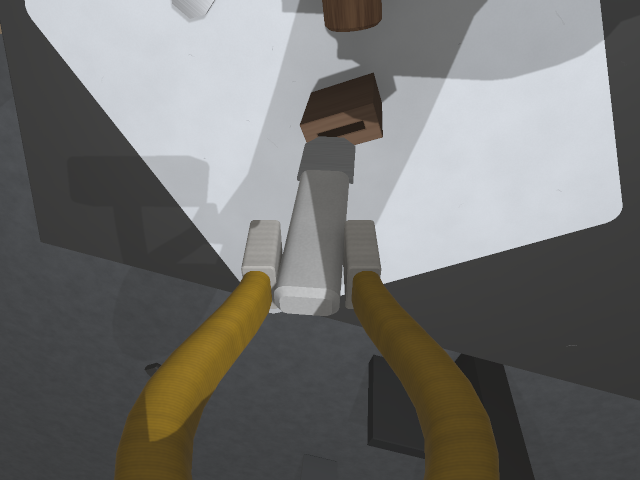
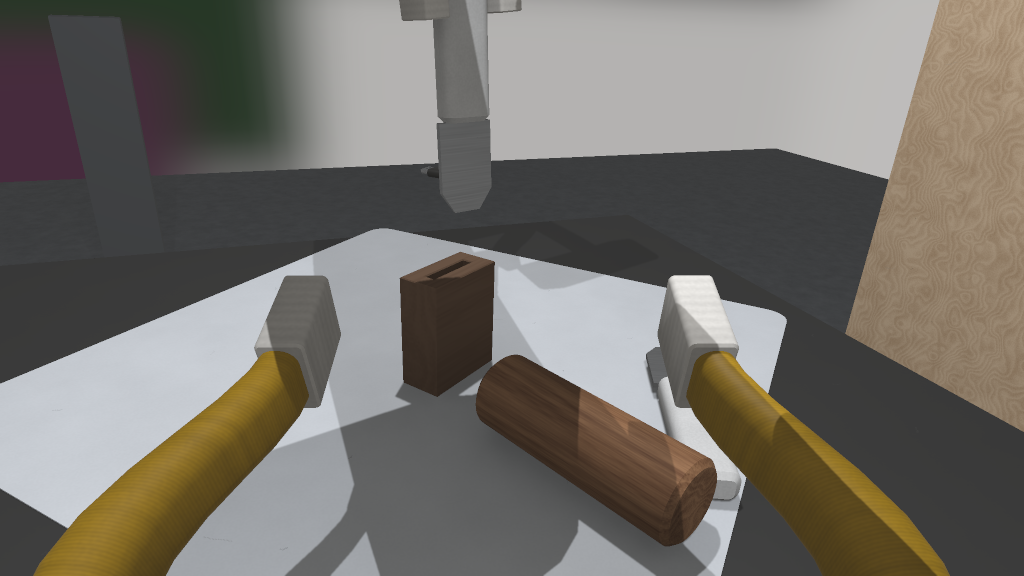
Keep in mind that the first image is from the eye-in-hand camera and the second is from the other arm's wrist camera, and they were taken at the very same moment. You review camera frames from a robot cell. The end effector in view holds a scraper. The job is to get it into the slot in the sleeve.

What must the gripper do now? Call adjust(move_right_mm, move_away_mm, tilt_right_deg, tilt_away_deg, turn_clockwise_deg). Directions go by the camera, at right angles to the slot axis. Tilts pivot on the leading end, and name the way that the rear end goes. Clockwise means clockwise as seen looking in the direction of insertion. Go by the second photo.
adjust(-7.0, 5.8, 3, -3, -20)

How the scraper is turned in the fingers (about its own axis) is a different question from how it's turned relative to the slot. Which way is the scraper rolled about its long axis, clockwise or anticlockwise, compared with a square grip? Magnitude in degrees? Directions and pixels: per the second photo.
0°
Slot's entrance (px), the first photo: (341, 131)
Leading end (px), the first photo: (331, 138)
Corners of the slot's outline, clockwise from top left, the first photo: (317, 134), (363, 120), (365, 128), (320, 141)
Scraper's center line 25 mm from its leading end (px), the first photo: (326, 168)
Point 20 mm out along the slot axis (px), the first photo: (338, 149)
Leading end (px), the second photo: (466, 210)
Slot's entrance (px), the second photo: (449, 268)
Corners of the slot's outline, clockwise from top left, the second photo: (425, 276), (463, 259), (471, 261), (434, 278)
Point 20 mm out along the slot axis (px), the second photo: (449, 222)
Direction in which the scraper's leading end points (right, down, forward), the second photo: [0.01, 0.93, 0.36]
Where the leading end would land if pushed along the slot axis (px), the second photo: (466, 274)
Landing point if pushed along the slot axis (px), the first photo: (336, 115)
